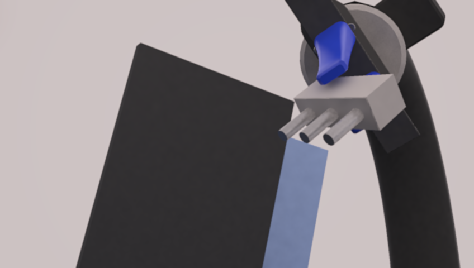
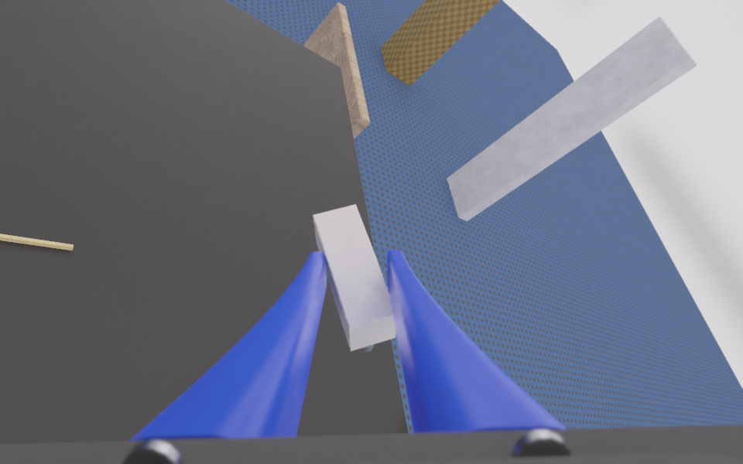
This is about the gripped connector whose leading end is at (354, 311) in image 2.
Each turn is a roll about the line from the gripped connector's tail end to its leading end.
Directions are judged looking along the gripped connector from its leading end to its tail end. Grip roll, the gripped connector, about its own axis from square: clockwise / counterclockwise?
Clockwise
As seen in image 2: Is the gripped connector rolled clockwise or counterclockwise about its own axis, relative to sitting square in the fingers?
Counterclockwise
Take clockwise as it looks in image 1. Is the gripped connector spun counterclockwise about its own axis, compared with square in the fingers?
No
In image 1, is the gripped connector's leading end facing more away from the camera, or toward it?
Toward
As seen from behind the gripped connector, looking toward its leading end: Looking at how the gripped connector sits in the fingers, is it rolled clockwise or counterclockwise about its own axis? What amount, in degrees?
Counterclockwise, 16°
